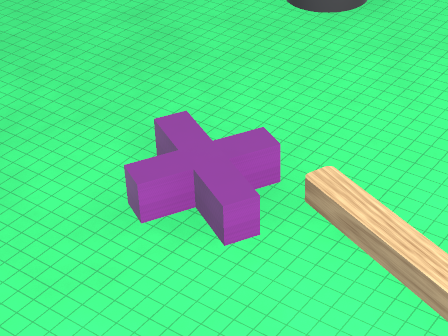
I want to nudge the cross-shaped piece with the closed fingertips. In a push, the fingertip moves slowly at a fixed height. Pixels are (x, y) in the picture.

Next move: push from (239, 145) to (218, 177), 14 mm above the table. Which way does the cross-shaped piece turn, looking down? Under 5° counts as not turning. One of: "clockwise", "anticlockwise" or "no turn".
clockwise

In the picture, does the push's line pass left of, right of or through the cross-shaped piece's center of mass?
Right of it

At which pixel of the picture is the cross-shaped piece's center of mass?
(204, 173)

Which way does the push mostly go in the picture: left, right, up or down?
down
